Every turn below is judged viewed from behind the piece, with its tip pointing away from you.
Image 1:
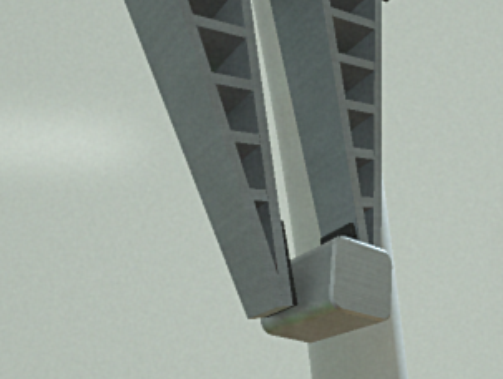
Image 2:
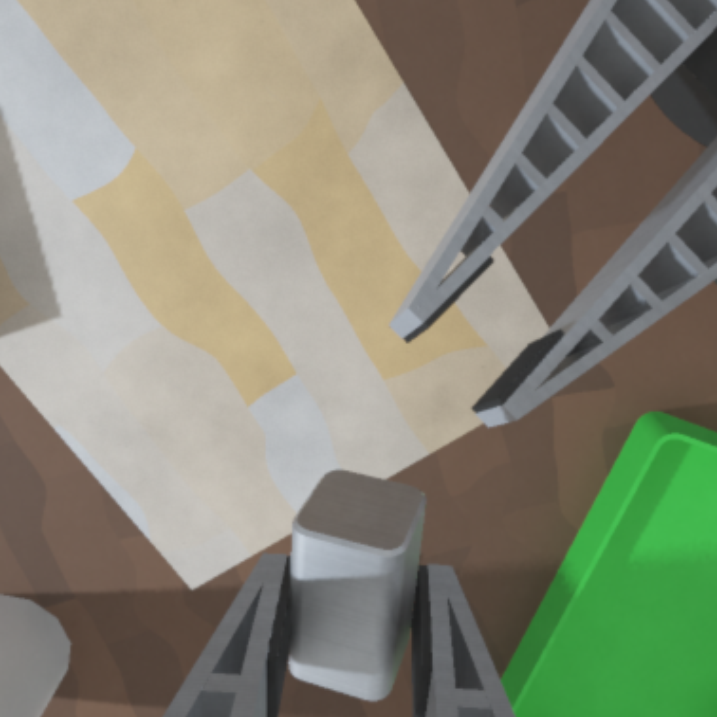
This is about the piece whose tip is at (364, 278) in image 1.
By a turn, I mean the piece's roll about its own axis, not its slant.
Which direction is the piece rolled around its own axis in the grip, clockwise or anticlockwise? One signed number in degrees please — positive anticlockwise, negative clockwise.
16
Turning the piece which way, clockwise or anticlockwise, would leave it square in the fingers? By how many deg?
16 deg clockwise
